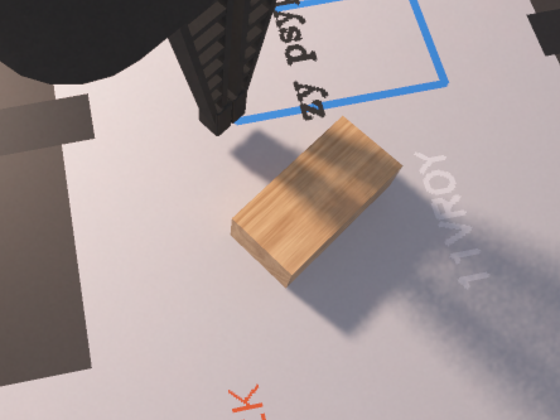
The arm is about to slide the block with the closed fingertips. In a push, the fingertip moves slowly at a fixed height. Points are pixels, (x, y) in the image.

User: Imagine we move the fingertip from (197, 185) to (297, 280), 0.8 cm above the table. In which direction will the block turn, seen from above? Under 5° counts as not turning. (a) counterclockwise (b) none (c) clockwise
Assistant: a
